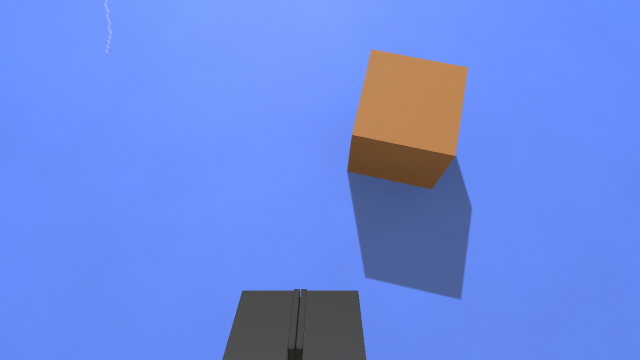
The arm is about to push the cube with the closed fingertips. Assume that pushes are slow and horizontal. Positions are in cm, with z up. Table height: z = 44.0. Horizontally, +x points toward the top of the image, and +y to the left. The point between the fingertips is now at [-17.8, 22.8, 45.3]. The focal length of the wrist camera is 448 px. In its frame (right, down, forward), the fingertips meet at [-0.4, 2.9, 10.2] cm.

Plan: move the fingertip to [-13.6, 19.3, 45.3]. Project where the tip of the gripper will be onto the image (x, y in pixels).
[438, 138]

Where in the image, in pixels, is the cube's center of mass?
[403, 123]

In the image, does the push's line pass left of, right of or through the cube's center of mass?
Right of it

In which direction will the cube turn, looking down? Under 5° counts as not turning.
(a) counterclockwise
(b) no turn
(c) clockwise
a

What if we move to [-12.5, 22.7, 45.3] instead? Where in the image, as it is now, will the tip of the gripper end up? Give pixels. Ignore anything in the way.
[307, 100]

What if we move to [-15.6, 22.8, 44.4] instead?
[303, 223]

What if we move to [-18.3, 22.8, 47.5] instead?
[294, 327]
